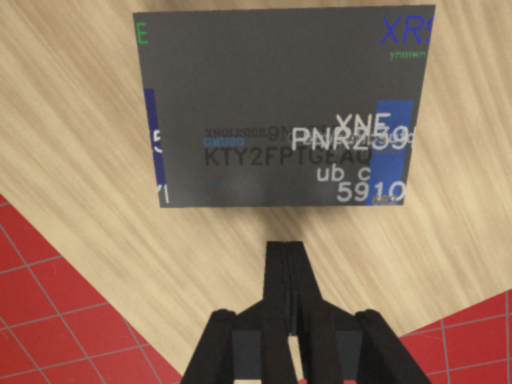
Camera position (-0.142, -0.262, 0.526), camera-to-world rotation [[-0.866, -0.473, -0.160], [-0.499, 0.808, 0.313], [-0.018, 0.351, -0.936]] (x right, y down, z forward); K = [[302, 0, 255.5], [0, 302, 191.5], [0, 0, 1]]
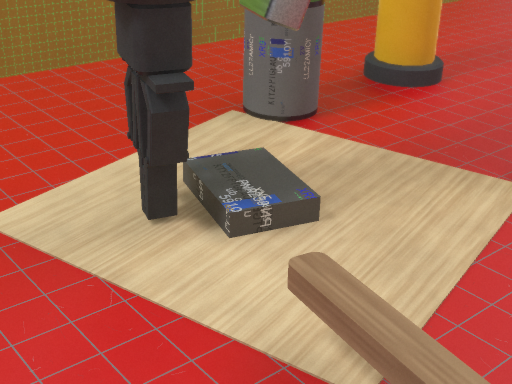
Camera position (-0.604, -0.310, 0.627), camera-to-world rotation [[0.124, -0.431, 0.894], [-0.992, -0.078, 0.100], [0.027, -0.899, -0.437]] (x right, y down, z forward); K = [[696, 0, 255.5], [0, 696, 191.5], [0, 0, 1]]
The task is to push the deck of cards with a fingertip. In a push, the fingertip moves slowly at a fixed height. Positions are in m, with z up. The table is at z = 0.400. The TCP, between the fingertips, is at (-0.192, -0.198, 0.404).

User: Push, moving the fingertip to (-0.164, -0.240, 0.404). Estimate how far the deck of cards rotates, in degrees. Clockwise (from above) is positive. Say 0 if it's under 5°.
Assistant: 0

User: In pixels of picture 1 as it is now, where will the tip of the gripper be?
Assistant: (280, 155)

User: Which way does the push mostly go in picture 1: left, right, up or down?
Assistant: up

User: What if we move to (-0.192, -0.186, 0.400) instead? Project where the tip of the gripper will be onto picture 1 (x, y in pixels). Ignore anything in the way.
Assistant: (270, 274)

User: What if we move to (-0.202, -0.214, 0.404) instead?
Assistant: (320, 244)
